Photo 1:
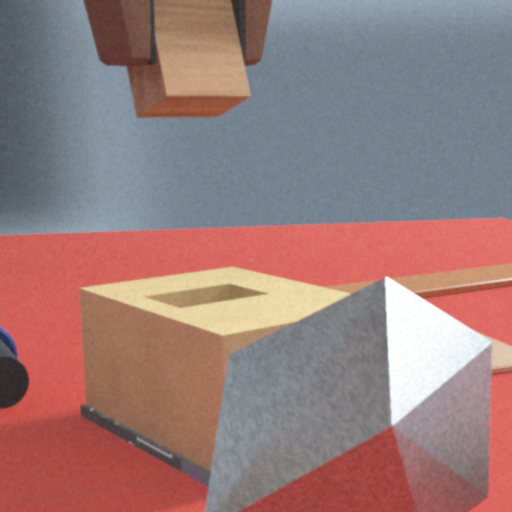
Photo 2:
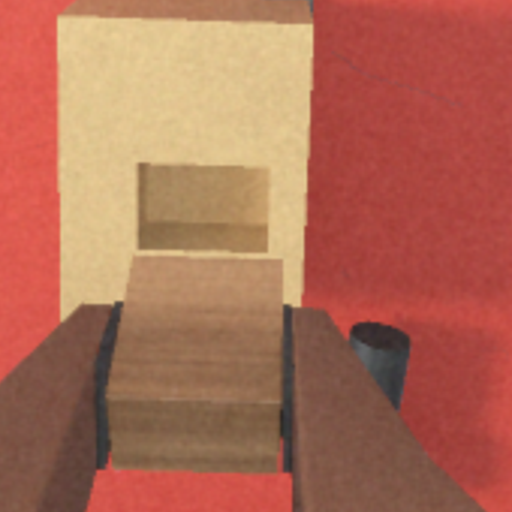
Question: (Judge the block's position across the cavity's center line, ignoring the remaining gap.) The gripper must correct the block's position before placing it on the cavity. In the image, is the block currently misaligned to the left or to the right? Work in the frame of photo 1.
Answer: To the left
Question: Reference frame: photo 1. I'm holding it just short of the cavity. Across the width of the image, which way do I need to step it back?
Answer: To the right.
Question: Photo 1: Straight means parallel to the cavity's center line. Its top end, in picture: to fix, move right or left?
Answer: right
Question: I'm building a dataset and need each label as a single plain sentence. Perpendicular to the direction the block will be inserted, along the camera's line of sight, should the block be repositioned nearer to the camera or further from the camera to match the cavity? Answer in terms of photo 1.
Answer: It should be repositioned further from the camera.
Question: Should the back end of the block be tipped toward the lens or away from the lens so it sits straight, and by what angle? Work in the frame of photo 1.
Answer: Toward the lens, 17°
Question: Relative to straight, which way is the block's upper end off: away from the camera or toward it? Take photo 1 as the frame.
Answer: Its upper end is off away from the camera.
